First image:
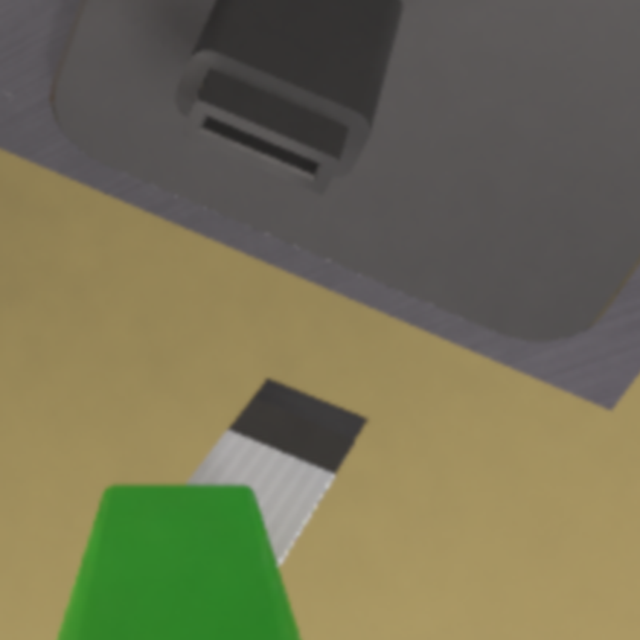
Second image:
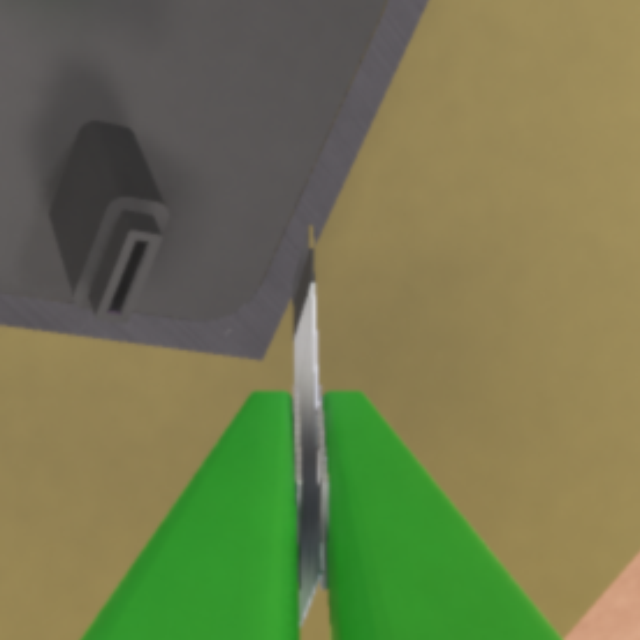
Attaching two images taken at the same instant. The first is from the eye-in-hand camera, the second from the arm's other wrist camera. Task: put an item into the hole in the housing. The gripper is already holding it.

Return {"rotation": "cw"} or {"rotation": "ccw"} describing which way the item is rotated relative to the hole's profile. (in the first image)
{"rotation": "ccw"}
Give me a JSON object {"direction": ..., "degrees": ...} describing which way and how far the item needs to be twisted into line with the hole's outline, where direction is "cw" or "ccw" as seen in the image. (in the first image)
{"direction": "cw", "degrees": 12}
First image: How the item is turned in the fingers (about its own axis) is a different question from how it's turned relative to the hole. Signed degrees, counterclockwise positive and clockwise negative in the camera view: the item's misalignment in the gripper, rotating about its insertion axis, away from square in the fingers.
-12°
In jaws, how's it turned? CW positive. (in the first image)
+12°
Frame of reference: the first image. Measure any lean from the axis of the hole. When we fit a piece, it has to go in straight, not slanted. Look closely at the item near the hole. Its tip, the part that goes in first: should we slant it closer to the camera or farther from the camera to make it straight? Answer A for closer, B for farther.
A
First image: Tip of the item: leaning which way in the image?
Right
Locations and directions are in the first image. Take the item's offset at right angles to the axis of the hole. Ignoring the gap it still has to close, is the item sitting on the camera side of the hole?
No
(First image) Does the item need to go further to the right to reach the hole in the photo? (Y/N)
N
